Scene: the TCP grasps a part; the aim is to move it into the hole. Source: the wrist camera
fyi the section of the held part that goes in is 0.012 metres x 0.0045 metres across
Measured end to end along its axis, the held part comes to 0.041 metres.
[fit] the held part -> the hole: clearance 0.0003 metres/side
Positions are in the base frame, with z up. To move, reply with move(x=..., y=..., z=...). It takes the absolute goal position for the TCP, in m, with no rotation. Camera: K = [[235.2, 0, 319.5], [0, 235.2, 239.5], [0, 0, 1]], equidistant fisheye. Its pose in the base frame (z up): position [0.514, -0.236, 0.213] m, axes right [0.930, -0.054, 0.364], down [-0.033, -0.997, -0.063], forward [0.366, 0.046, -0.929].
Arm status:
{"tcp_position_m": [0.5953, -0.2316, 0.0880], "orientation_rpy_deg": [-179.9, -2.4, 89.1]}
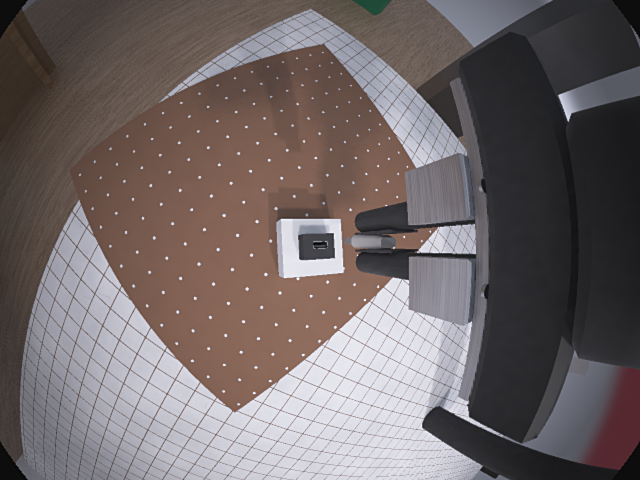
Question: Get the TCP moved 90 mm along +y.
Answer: move(x=0.5953, y=-0.1416, z=0.0880)

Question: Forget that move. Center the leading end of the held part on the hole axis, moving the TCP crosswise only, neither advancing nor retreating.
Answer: move(x=0.5845, y=-0.2328, z=0.0880)
